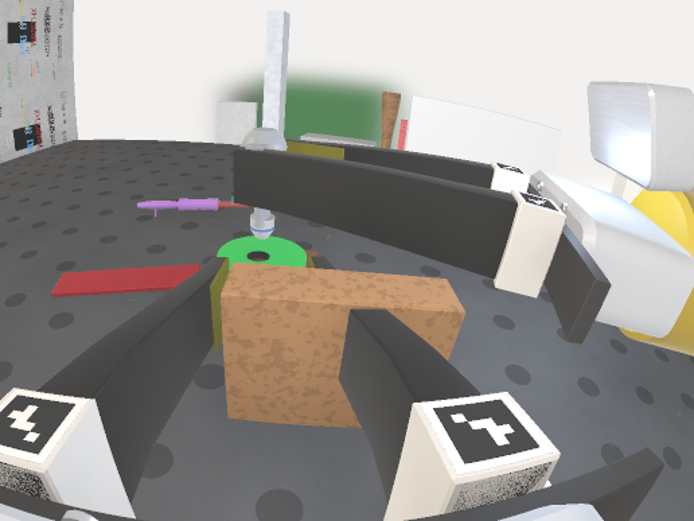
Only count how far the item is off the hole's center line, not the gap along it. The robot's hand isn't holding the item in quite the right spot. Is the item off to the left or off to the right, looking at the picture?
It's off to the right.
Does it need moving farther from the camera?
Yes.
